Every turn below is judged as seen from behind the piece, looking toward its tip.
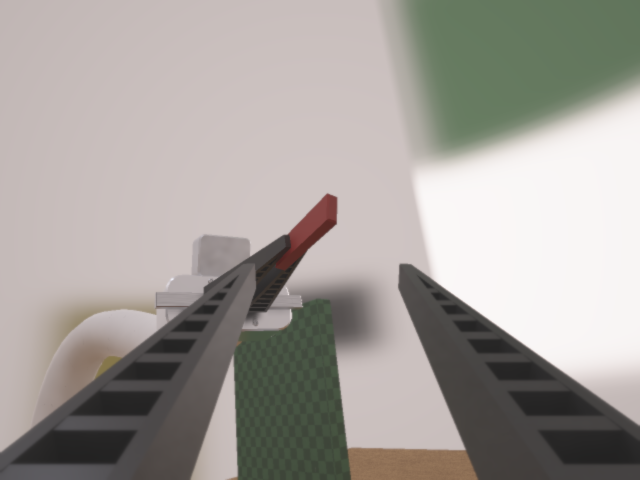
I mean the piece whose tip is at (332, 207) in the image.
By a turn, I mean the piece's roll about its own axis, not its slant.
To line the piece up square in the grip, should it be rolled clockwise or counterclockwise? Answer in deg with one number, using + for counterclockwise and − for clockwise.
-13
